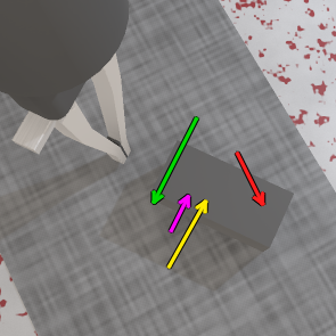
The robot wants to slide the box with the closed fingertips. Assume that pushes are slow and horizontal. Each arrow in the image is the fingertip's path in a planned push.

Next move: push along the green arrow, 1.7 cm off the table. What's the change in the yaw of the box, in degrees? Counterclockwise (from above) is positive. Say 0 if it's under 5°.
44
